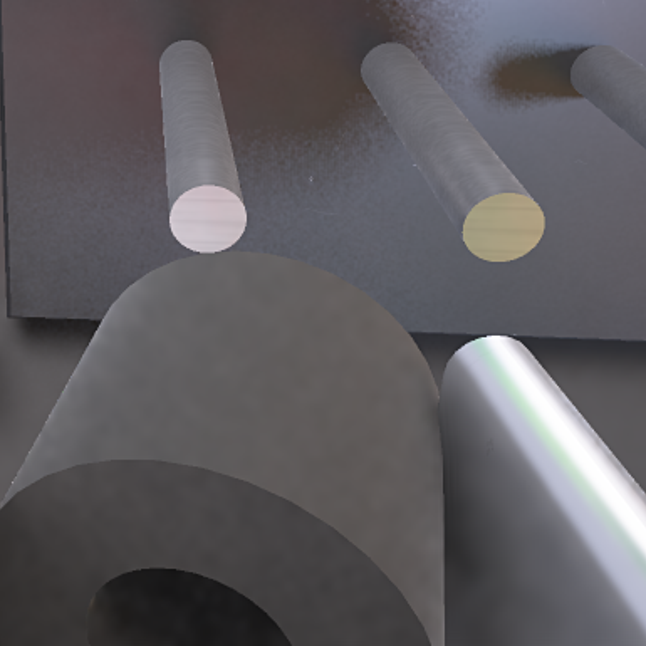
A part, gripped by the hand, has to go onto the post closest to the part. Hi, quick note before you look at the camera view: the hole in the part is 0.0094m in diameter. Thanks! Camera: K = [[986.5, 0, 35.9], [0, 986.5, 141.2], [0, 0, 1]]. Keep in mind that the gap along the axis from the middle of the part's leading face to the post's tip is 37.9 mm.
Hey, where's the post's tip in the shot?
(207, 219)

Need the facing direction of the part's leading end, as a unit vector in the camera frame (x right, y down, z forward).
[0.35, -0.37, 0.86]

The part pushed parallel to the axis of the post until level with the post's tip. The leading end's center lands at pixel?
(211, 146)

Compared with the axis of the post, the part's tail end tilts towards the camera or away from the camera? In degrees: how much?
3 degrees towards

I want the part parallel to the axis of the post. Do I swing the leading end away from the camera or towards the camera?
Towards

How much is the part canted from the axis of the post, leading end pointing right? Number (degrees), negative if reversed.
15

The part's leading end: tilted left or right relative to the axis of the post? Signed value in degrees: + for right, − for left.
15

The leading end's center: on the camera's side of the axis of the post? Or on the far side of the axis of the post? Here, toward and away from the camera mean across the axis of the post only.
Camera's side

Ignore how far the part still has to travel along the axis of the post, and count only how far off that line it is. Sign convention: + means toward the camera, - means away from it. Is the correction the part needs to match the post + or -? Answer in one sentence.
The correction is -.

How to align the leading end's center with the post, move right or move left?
Left
